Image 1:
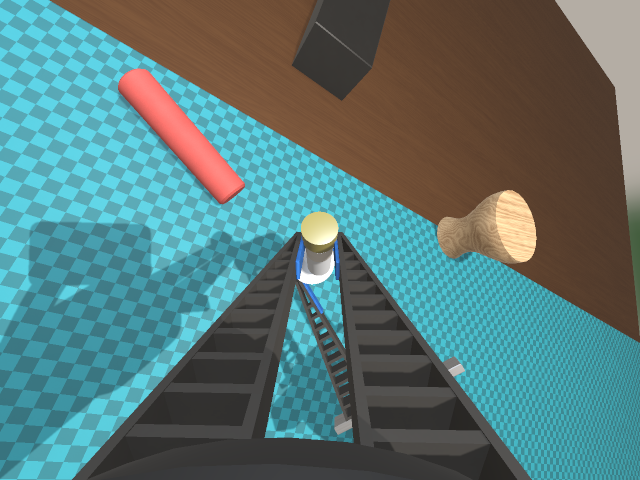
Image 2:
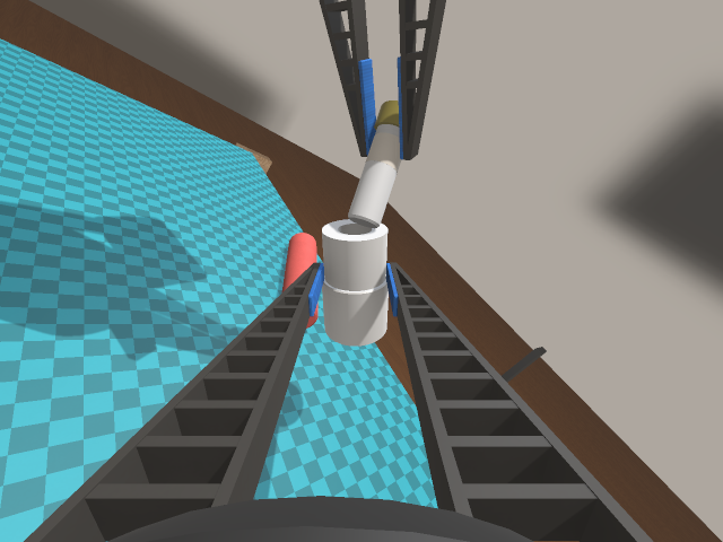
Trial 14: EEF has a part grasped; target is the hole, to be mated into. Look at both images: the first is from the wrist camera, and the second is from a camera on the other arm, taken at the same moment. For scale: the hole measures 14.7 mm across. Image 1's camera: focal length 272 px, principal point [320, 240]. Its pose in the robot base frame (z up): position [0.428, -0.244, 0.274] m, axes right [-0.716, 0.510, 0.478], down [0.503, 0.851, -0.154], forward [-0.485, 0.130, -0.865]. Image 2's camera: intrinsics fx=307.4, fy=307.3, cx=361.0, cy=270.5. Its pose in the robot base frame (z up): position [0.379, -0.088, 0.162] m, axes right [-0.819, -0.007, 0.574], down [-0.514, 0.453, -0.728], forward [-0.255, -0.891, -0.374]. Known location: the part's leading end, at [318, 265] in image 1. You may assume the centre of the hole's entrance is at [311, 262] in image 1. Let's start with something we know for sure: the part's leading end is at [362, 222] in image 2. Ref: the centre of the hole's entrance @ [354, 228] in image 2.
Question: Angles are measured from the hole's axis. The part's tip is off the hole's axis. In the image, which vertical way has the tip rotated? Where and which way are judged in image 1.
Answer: Down
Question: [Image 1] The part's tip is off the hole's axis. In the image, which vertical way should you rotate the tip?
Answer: Up
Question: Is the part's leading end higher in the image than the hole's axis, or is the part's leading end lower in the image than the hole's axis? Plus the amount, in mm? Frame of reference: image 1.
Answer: lower, 0.8 mm
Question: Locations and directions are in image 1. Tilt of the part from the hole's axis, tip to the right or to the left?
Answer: left
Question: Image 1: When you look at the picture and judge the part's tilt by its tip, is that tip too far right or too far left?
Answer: The tip is too far left.
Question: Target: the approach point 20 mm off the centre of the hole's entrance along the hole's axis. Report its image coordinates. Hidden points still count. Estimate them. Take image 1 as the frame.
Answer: [309, 271]
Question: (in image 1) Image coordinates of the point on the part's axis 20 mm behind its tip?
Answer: [319, 252]
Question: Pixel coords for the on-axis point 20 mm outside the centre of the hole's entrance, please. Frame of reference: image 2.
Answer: [354, 180]
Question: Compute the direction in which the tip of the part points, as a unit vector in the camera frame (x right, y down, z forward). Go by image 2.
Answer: [-0.31, 0.95, -0.05]
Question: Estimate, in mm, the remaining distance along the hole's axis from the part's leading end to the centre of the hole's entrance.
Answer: 3.7 mm
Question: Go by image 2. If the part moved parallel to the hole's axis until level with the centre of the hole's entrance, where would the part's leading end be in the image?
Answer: [362, 231]
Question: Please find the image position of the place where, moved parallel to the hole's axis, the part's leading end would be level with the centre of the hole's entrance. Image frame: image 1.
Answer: [319, 263]
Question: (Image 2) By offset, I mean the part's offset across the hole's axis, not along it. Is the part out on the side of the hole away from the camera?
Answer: No
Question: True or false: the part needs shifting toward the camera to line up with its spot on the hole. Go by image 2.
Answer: False
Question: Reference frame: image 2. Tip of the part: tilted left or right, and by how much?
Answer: Left by 19°
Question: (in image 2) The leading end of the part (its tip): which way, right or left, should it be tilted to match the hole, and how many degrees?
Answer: Right, 19°
